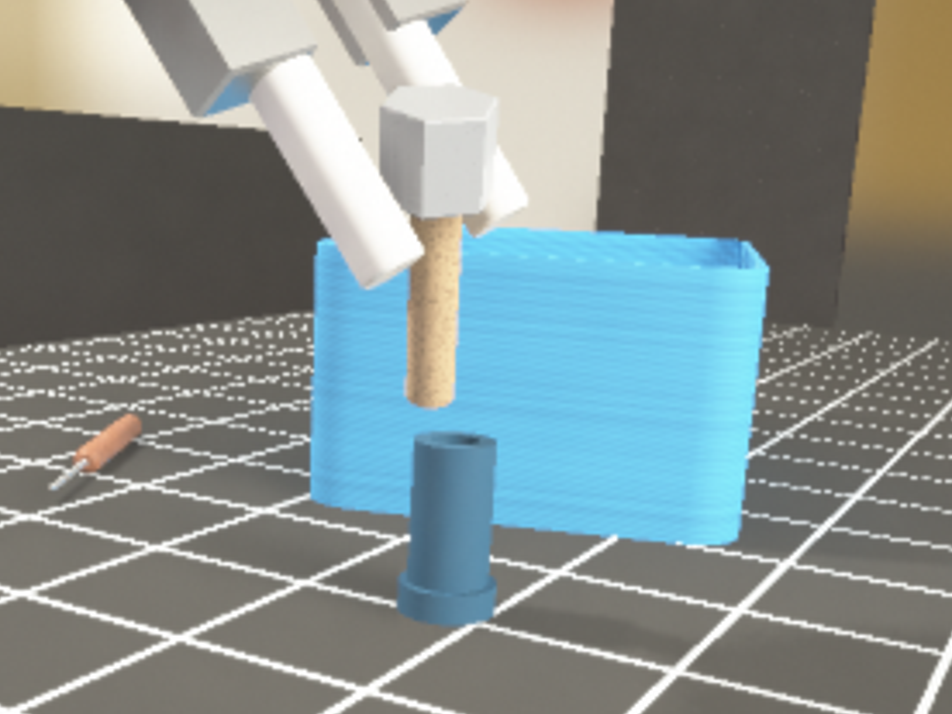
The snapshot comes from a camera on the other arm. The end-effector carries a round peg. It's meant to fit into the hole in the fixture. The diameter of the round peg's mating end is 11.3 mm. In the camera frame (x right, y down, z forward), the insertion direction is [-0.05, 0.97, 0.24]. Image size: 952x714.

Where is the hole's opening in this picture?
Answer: (455, 439)
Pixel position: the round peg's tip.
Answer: (429, 395)
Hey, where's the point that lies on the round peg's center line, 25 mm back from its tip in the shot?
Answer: (433, 300)
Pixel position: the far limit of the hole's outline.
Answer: (455, 434)
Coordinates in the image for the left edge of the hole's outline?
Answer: (430, 438)
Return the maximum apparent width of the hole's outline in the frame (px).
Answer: 49 px
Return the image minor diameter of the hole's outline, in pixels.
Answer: 10 px
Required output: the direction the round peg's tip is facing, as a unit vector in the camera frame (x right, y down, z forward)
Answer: [-0.02, 0.81, 0.58]
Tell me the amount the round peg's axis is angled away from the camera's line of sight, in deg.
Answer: 58.4 degrees
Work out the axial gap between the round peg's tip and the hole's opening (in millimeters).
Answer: 9 mm
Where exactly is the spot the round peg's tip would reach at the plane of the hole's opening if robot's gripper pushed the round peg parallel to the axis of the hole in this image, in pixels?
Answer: (427, 434)
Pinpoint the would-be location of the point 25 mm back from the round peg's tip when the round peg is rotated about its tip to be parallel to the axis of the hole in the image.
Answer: (435, 288)
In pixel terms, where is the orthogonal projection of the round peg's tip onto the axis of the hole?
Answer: (457, 400)
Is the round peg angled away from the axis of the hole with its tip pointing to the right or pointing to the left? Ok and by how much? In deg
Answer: right, 0.5 degrees
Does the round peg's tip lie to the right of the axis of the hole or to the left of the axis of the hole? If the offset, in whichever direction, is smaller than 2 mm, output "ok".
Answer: left
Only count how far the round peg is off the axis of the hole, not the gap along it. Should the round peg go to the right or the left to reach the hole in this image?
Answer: The right
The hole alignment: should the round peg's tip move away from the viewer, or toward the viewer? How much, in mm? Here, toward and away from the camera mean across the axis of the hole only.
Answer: Can't tell exactly from this view: probably between 11 mm toward and 5 mm away. I'd look again from closer, or from another side.
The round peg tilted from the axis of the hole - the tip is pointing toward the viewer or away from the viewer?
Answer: away
